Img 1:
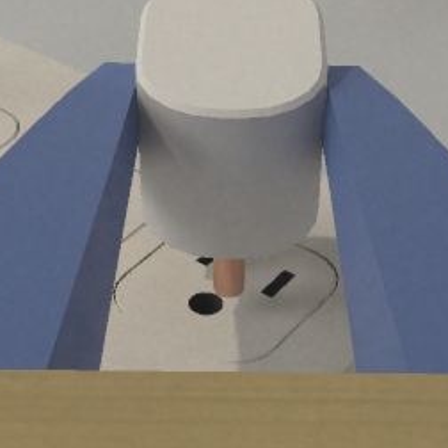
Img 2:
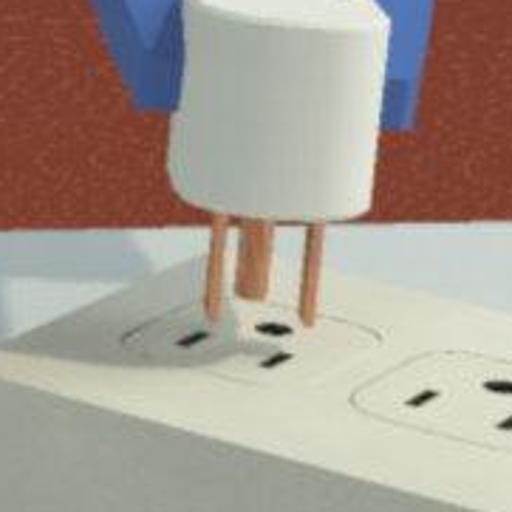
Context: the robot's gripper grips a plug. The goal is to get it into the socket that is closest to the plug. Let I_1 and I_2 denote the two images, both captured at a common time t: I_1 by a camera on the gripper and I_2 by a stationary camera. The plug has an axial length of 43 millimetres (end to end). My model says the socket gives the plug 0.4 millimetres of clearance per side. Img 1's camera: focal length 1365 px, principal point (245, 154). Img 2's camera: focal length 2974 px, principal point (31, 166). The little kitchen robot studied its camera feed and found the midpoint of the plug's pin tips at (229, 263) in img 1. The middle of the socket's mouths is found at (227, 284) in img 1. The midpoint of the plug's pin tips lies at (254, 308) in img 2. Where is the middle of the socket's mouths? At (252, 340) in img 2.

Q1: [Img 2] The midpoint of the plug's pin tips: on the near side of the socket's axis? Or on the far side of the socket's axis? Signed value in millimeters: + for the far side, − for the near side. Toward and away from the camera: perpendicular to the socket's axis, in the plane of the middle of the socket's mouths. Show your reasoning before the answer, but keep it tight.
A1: Img 2: tip at (254, 308), socket at (252, 340)
Img 1: tip at (229, 263), socket at (227, 284)
Let g be the gap along the axis, d the offset away from img 2's camera, and s the offset to the right in img 2
s ≈ -0.2 mm
In img 2 it looks 4.2 mm out along the axis: 0.95 g + 0.33 d = 4.2
In img 1 it looks 3.3 mm out along the axis: 0.76 g - 0.64 d + 0.06 s = 3.3
Solving: g = 4.4 mm, d = 0.1 mm
Final answer: +0.1

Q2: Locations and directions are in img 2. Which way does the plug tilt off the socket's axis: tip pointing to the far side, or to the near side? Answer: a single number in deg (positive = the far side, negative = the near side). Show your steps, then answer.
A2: Tip at (254, 308)
30 mm back along its center line: (276, 91)
If it were straight, that would be at (270, 93)
The difference has a component of 3.6 px to the far side
At about 1.86 px/mm, that's 3.6 / 1.86 = 1.9 mm
Its tail end leans asin(1.9 / 30) = 4° that way, so its tip points to the near side
Final answer: -4

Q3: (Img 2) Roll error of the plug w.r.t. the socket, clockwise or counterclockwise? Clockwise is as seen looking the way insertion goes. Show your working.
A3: Across its tip, its midline runs from (201, 305) to (306, 312)
Matched to the socket, that would run from (208, 297) to (300, 320)
So it's rolled about 35° counterclockwise
Final answer: Counterclockwise

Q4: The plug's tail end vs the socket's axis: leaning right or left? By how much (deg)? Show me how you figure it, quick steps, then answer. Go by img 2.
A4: Tip at (254, 308)
30 mm back along its center line: (276, 91)
If it were straight, that would be at (270, 93)
The difference has a component of 5.7 px right
At about 7.57 px/mm, that's 5.7 / 7.57 = 0.8 mm
Its tail end leans asin(0.8 / 30) = 2° that way, so its tip points left
Final answer: Right, 2°

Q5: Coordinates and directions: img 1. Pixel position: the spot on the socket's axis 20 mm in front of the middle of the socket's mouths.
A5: (232, 182)

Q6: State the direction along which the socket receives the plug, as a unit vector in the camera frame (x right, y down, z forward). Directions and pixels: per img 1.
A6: [-0.05, 0.82, 0.57]

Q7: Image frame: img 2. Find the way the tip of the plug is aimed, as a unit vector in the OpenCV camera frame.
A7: [-0.08, 0.97, 0.21]

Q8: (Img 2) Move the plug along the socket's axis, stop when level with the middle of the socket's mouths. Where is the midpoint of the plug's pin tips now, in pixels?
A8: (251, 339)

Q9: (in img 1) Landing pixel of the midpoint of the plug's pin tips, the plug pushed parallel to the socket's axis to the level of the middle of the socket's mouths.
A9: (228, 284)
